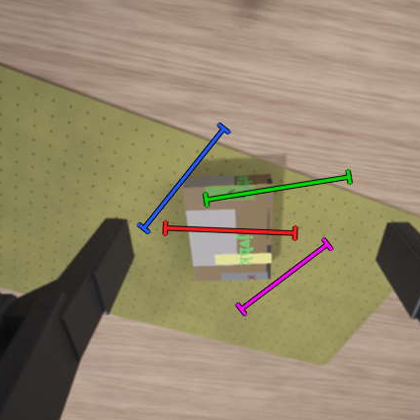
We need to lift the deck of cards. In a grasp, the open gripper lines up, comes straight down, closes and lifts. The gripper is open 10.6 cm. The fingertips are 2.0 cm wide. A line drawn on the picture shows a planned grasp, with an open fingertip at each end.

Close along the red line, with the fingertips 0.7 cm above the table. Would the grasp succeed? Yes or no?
Yes
